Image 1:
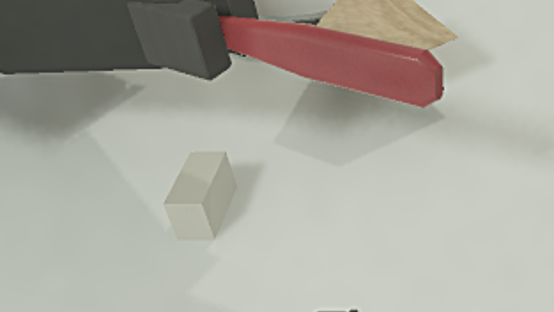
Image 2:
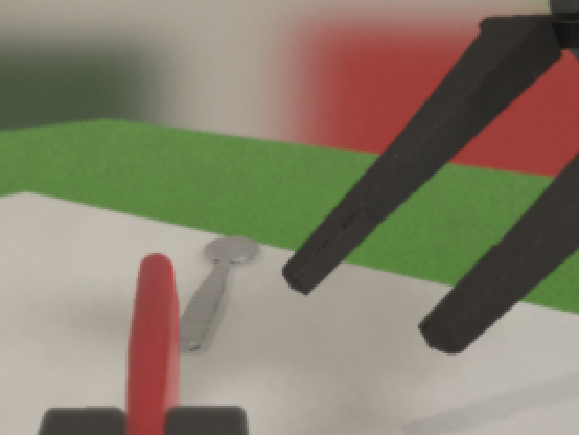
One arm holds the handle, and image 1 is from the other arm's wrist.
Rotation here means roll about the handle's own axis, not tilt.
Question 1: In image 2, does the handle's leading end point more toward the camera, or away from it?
away
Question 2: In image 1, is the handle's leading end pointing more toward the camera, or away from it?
toward
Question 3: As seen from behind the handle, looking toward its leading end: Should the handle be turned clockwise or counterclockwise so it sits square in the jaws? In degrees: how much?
7.5° clockwise
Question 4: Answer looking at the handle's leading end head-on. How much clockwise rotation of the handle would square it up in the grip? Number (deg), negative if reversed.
-7.5
